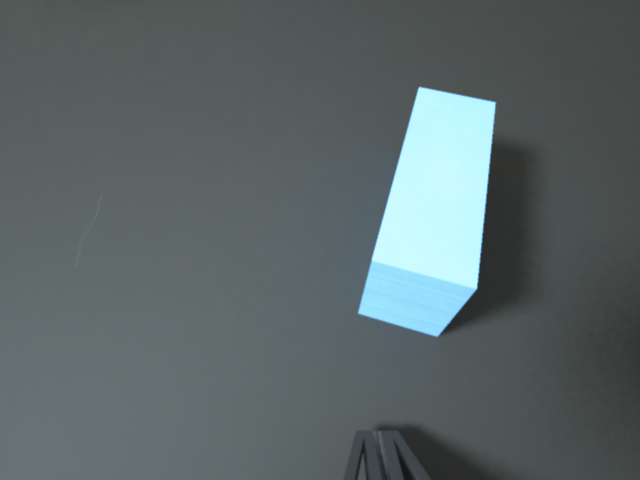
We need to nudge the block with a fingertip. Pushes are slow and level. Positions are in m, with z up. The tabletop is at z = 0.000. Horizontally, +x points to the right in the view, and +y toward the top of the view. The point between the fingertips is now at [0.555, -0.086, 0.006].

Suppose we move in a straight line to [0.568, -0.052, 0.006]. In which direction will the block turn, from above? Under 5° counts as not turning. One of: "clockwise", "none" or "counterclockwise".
none

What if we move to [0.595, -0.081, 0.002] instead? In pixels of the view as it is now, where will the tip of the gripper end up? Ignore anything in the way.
[520, 415]
